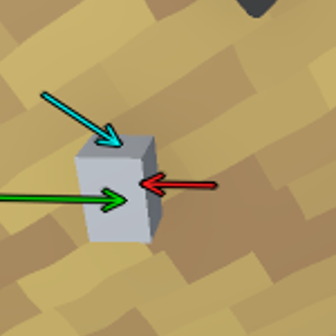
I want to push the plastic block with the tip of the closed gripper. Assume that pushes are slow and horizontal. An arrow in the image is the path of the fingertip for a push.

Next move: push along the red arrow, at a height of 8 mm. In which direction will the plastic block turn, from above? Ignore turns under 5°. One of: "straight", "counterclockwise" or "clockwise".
straight
